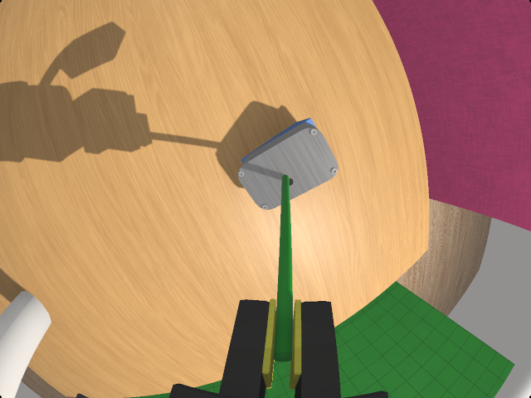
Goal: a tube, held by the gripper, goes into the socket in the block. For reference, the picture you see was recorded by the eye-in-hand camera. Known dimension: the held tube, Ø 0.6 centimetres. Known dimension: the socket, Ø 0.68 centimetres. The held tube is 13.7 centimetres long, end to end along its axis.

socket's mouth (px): [289, 181]
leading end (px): [285, 178]
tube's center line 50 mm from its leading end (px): [285, 210]
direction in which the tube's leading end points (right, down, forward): [0.08, -0.49, 0.87]
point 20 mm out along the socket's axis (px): [289, 192]
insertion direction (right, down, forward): [0.09, -0.46, 0.88]
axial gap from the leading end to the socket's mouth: 0.3 mm
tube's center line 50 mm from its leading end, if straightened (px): [284, 208]
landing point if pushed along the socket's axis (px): [285, 177]
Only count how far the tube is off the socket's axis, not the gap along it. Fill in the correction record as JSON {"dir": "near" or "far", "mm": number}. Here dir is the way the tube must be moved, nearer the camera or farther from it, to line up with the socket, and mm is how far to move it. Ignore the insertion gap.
{"dir": "far", "mm": 3.6}
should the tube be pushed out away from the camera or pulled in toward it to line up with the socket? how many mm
pushed out away from the camera, 3.6 mm
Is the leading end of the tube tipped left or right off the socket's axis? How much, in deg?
left, 1°
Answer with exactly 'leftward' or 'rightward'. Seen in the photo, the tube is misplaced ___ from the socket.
leftward
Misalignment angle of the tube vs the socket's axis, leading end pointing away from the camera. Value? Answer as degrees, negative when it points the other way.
-2
